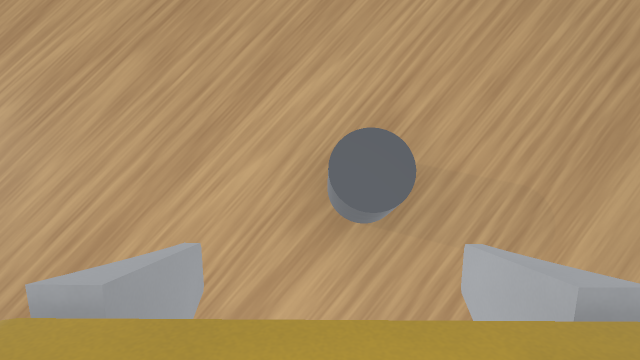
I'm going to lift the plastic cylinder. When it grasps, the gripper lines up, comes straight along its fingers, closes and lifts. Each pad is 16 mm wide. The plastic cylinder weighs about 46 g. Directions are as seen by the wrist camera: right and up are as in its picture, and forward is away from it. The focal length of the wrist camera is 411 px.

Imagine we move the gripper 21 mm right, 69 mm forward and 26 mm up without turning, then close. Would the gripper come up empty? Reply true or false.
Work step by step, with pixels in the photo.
Open fingertips: (285, 184) and (456, 184)
Their height above the table: 23 mm
Way in: clear.
The fingers overlap it by 25 mm from their tips.
Width at the pads: 38 mm
Once gripped, the pads press on it head-on.
Weight: about 46 g
Center of mass: (367, 179)
The pads can hold that.
Answer: false

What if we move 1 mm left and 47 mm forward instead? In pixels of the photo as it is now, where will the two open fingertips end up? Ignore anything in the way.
(230, 243) and (422, 244)

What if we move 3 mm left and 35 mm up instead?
(194, 156) and (454, 156)

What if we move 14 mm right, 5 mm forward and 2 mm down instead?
(248, 270) and (498, 271)
